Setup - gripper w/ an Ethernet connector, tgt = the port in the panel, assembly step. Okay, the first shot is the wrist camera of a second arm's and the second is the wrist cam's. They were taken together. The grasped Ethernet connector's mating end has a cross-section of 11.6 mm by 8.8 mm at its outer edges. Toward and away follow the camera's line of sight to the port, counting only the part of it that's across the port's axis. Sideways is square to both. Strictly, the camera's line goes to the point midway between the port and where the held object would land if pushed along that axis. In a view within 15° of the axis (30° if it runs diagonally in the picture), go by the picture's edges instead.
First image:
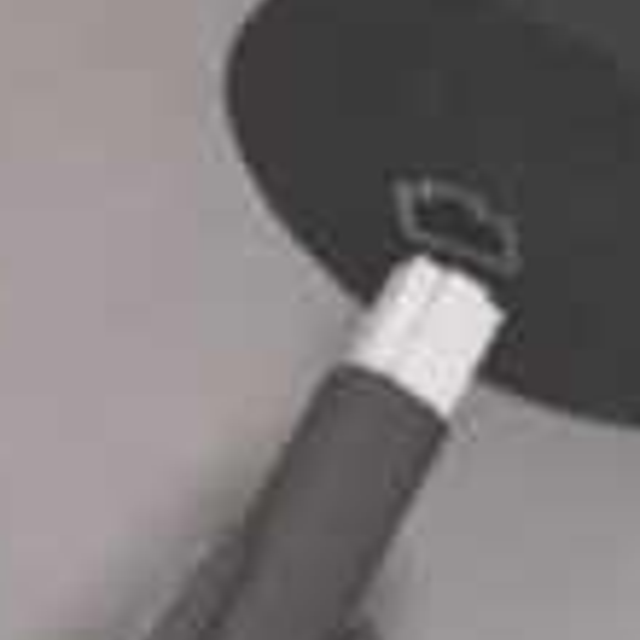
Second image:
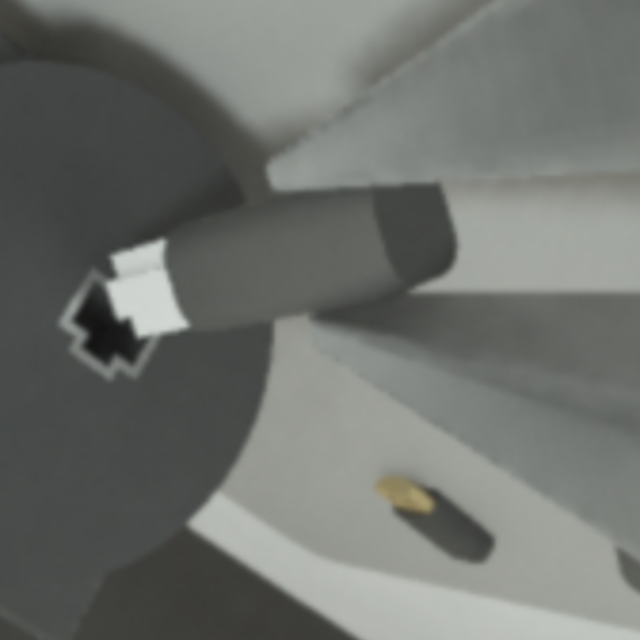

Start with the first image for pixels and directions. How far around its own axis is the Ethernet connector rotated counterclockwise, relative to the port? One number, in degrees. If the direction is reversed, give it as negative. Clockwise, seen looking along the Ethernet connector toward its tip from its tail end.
-39.2

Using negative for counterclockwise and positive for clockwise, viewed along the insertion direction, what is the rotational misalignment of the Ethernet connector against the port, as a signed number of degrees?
+39.2°

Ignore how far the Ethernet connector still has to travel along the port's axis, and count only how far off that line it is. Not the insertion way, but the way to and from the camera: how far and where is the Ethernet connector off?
4.2 mm too far from the camera

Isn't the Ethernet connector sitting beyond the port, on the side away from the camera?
Yes

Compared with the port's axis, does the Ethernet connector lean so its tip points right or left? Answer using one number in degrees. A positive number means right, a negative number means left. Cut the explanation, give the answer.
-3.2

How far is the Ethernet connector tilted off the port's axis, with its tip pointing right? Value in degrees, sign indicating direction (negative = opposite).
-3.2

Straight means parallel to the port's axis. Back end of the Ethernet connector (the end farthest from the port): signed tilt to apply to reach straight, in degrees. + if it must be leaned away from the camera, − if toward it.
-6.7°

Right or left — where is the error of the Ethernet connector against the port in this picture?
Right

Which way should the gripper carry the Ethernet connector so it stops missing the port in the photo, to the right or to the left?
It should carry it to the left.
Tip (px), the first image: (450, 289)
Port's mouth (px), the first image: (457, 228)
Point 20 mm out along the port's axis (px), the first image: (371, 362)
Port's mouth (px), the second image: (114, 324)
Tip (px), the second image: (143, 289)
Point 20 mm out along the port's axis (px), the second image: (186, 324)
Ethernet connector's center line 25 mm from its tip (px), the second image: (252, 263)
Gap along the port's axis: 4.8 mm
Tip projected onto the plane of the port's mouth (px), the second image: (127, 290)
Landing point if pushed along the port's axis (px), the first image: (470, 258)
